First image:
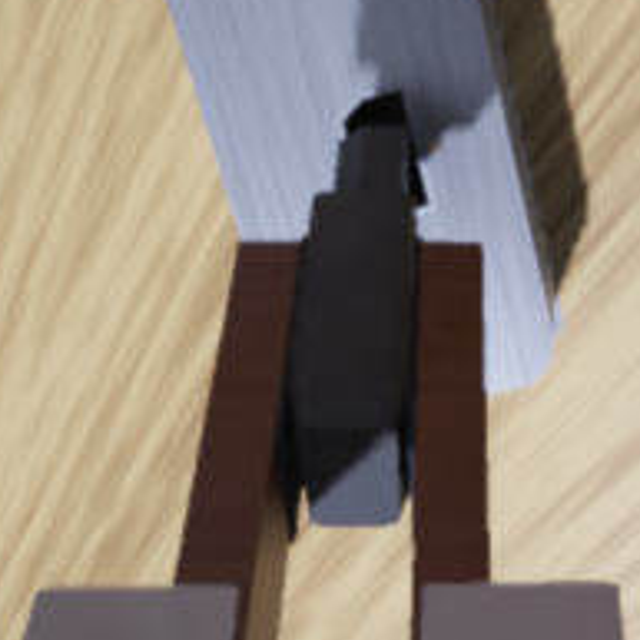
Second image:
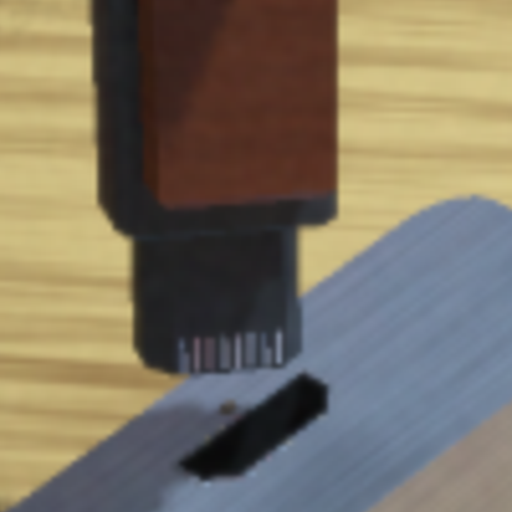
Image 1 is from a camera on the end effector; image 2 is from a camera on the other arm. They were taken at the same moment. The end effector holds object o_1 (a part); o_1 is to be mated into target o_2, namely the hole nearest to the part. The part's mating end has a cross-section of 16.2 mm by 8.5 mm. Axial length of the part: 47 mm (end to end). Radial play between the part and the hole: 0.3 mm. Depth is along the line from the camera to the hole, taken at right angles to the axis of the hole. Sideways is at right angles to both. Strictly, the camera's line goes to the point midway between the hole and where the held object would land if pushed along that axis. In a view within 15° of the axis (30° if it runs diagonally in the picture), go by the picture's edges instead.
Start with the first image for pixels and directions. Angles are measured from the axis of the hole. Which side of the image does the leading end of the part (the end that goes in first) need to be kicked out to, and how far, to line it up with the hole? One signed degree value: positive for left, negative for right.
-17°
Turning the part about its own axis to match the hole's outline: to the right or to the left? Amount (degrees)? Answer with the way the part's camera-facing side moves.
15° left
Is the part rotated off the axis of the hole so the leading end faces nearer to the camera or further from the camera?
nearer
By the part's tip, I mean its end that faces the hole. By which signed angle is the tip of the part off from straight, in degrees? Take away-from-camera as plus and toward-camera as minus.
-21°
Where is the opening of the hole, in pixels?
[384, 155]
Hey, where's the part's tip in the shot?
[374, 173]
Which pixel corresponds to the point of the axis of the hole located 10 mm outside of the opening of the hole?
[373, 174]
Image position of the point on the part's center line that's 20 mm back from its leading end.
[365, 284]
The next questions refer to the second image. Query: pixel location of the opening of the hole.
[261, 430]
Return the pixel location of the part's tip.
[221, 358]
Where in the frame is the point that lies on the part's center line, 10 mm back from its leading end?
[219, 264]
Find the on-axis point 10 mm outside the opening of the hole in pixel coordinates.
[220, 356]
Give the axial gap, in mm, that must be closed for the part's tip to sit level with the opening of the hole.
9.7 mm
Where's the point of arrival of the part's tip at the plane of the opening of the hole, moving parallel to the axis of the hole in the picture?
[261, 430]
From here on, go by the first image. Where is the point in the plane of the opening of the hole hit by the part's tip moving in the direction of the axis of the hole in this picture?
[385, 155]
